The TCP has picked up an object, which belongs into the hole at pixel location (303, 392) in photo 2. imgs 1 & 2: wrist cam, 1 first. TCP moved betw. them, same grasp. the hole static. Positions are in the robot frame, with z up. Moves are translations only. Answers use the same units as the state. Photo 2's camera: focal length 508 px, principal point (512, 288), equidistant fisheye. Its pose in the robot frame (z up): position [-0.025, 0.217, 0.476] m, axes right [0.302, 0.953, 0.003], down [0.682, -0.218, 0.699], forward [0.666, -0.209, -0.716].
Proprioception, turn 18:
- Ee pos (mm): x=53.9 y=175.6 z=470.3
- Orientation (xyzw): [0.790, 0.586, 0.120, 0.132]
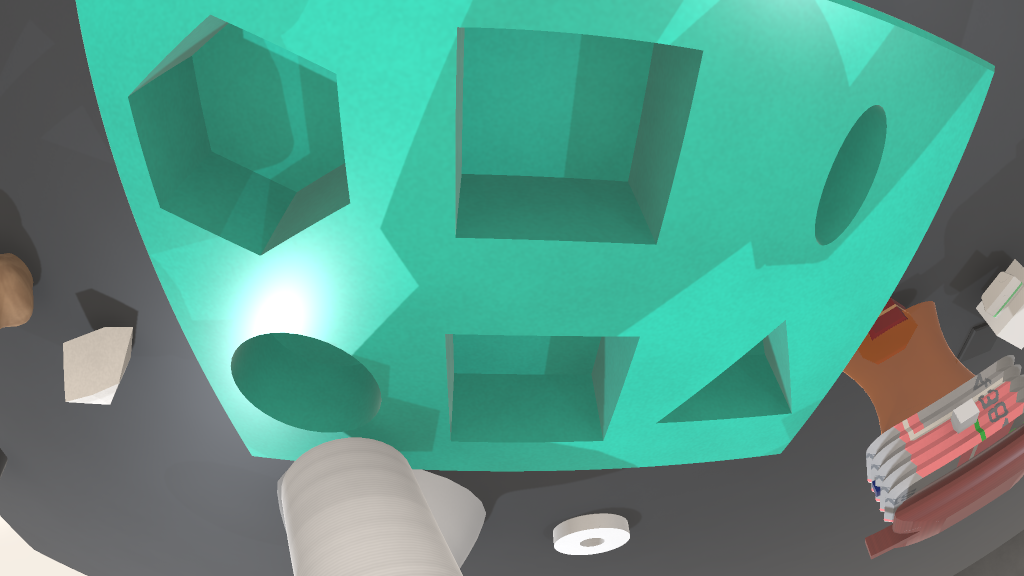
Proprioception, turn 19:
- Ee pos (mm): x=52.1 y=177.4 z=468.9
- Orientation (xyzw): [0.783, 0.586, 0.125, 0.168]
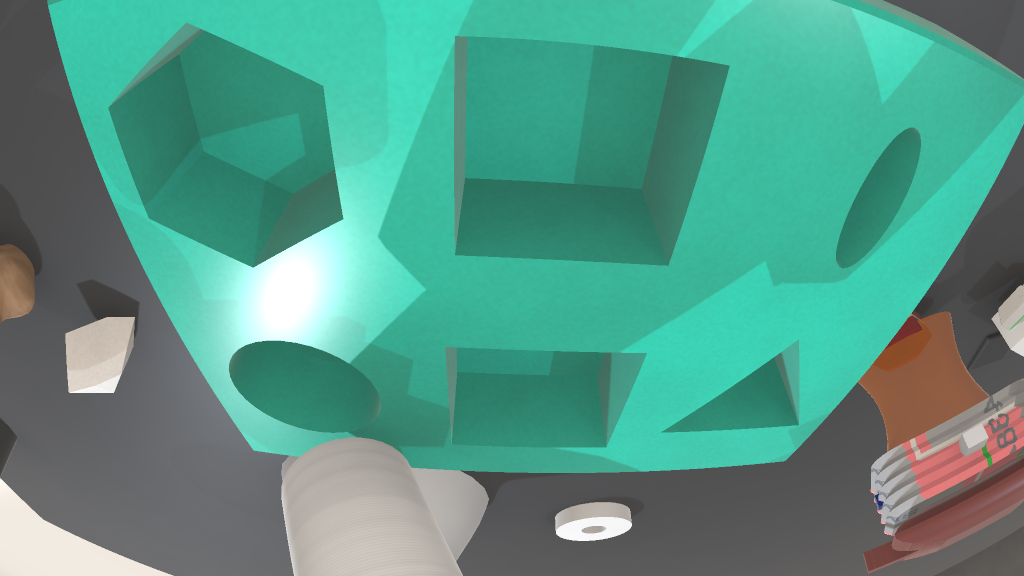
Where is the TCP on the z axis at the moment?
468.9

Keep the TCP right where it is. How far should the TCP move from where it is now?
x=0.0 y=0.0 z=0.0

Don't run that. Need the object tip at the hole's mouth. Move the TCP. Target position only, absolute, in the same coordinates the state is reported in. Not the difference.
x=29.7 y=180.1 z=460.4
